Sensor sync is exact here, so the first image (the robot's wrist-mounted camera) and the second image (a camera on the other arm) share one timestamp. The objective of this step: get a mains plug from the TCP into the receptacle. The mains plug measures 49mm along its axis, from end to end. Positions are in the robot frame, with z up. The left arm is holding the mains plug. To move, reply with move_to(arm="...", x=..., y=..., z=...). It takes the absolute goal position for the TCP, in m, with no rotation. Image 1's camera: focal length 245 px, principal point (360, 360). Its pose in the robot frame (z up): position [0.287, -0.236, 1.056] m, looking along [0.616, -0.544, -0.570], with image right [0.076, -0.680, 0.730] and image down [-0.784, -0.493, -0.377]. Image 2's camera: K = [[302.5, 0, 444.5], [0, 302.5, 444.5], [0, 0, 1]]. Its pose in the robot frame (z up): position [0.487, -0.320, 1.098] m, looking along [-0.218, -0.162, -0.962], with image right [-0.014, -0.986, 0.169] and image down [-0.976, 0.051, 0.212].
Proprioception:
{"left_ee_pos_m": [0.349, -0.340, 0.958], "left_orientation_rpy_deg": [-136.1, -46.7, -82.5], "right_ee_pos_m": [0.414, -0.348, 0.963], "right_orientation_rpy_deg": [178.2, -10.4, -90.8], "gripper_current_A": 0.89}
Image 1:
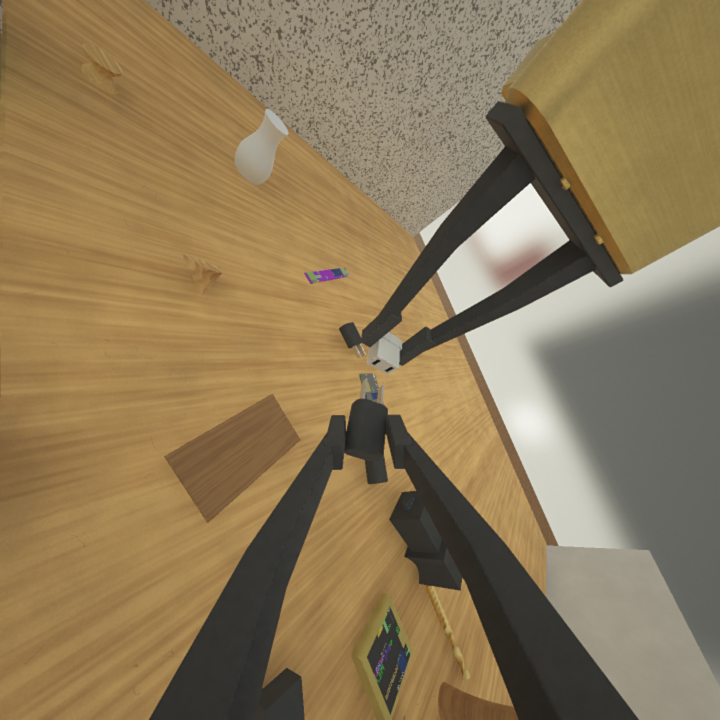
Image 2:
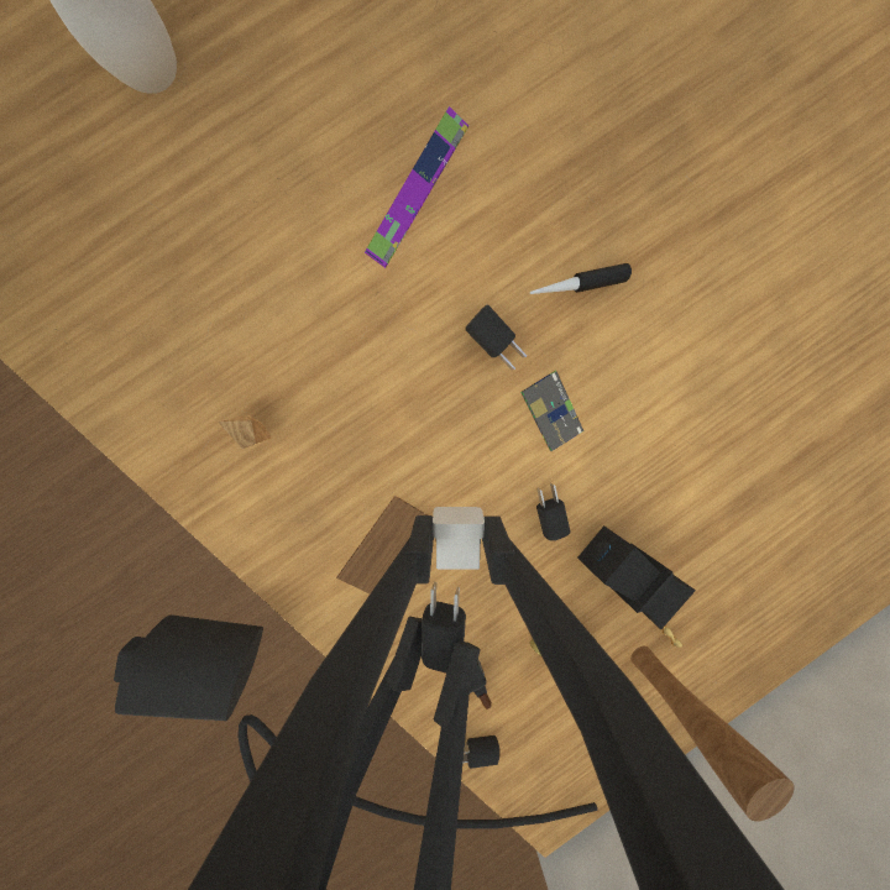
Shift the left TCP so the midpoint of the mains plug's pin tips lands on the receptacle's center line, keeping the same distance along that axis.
move_to(arm="left", x=0.349, y=-0.346, z=0.960)
